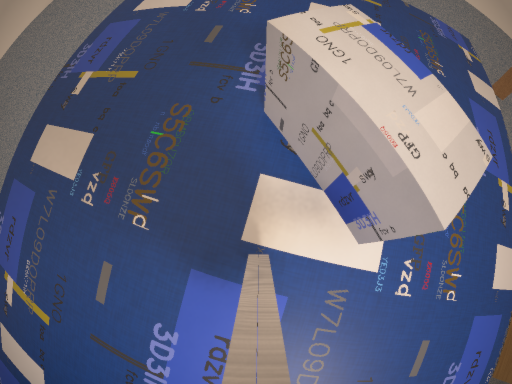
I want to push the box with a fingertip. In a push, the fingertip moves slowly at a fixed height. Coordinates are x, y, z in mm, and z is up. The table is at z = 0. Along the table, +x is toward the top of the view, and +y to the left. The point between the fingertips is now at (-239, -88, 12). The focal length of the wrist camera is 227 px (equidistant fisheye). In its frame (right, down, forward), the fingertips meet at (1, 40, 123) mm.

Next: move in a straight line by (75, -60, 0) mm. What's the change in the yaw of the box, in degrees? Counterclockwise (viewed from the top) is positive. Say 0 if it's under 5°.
0

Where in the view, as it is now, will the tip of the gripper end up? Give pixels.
(347, 143)

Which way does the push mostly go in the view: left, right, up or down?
up

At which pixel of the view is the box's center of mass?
(364, 123)

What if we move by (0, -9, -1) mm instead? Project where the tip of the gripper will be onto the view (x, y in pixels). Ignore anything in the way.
(274, 263)

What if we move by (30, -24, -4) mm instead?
(297, 212)
